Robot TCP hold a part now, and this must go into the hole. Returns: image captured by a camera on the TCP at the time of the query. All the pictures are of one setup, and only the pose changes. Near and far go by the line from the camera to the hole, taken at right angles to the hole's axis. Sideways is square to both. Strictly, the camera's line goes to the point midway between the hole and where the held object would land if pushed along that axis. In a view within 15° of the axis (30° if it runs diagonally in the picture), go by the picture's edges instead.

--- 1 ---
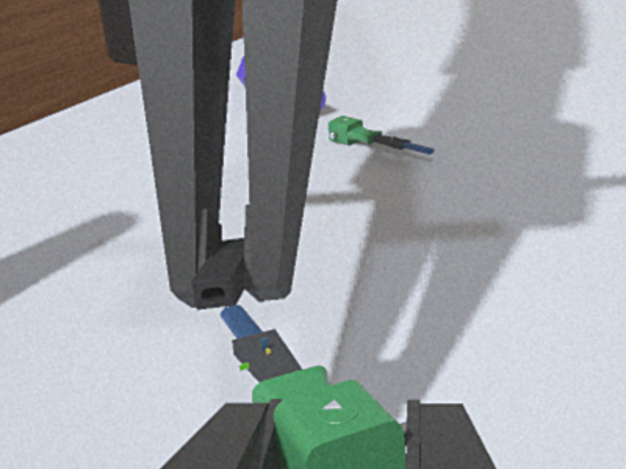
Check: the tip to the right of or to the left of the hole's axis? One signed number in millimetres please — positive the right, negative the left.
4.2
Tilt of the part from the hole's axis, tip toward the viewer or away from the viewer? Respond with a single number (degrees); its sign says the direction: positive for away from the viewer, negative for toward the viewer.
17
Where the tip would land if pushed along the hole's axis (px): (244, 288)

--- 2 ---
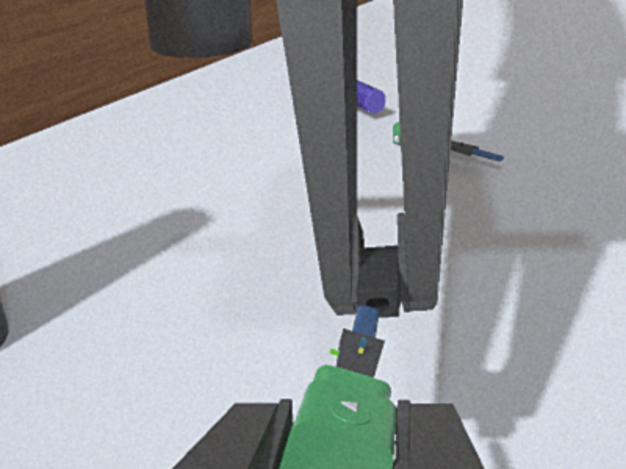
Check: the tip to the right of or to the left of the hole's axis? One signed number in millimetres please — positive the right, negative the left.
-1.4
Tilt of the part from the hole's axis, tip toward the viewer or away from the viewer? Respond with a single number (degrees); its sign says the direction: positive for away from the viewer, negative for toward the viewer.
5
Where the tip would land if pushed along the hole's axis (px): (369, 303)

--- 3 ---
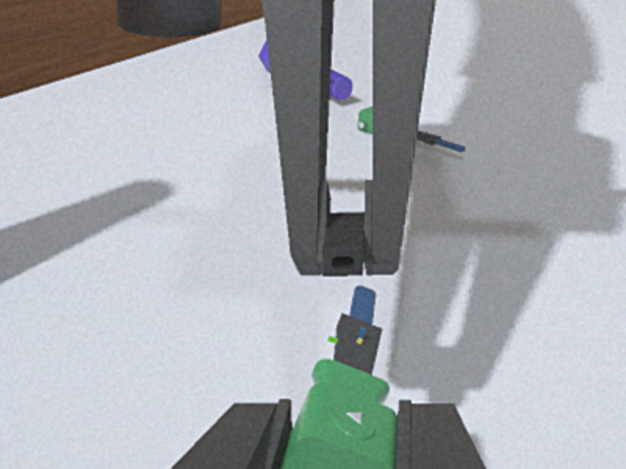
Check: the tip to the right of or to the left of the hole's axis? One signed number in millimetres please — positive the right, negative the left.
4.4
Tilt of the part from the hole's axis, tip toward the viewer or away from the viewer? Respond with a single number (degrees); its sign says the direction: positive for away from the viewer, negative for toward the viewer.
0
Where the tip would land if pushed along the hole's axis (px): (366, 269)

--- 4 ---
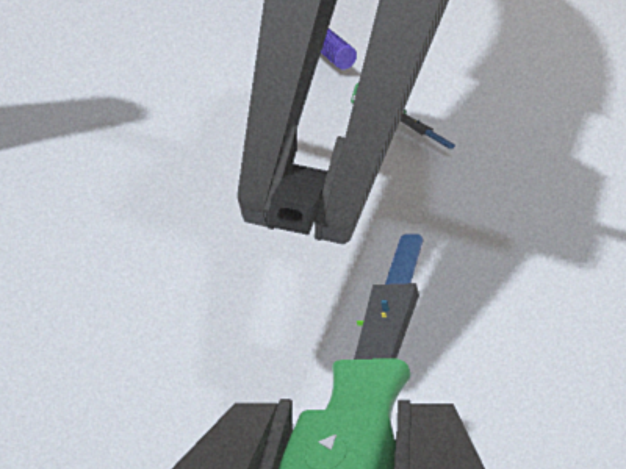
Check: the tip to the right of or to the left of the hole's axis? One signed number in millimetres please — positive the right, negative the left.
19.8
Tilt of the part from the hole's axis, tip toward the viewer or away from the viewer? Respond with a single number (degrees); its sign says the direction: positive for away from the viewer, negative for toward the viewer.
-18
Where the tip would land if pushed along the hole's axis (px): (411, 237)

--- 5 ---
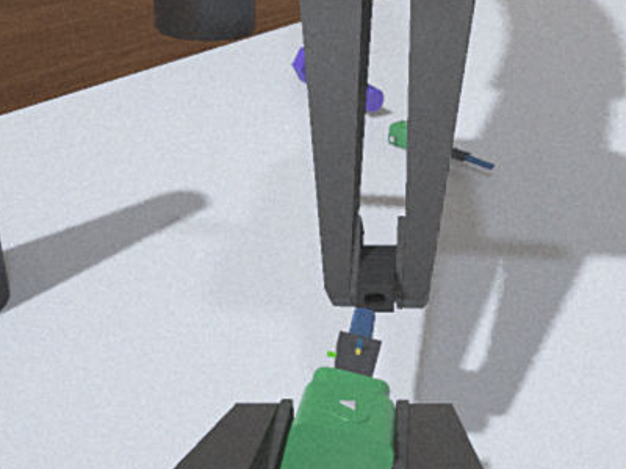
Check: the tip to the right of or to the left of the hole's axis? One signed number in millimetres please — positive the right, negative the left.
-1.5
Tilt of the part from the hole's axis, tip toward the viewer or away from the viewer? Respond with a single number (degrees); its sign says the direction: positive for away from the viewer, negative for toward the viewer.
6
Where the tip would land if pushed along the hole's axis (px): (369, 282)

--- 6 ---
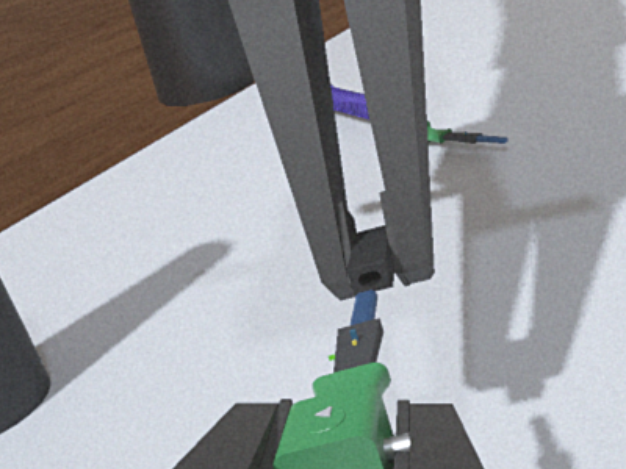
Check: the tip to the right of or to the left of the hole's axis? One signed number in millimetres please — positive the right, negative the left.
0.0
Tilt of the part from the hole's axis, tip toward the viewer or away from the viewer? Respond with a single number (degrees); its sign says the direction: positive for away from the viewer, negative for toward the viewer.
0
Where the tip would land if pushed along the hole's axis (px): (369, 279)
